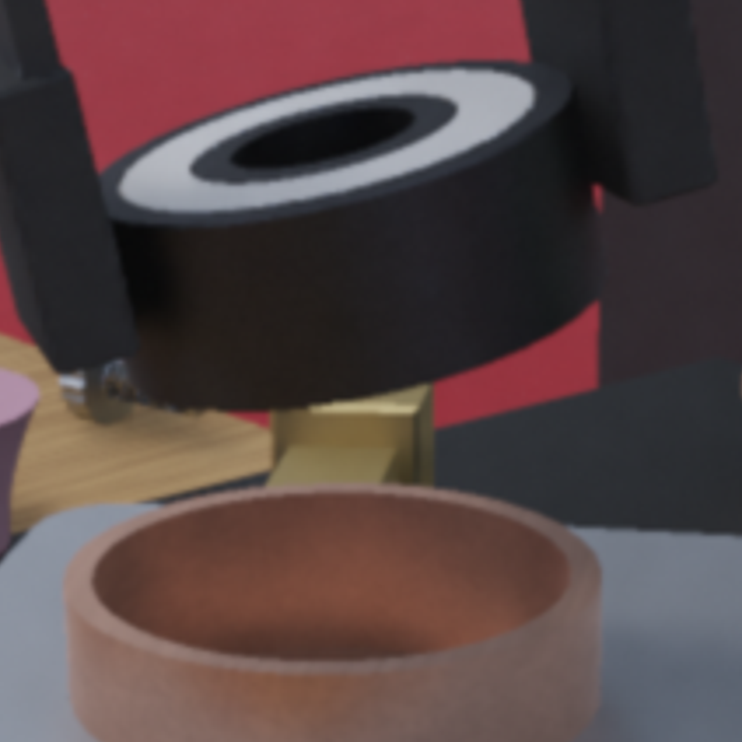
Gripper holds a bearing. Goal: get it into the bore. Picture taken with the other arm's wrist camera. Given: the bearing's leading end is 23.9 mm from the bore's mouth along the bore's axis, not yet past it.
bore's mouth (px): (325, 570)
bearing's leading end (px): (359, 317)
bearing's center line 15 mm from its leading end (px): (326, 158)
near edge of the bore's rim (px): (326, 661)
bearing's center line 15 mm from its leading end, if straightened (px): (356, 152)
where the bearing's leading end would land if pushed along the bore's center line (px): (364, 566)

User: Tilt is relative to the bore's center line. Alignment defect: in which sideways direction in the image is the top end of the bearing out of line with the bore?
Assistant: Left

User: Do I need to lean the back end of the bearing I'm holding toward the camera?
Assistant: No.

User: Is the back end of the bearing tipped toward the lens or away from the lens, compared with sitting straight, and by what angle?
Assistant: Toward the lens, 3°

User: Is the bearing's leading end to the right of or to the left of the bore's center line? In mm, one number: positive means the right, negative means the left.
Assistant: 3

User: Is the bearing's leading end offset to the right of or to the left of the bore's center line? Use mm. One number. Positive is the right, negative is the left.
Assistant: 3
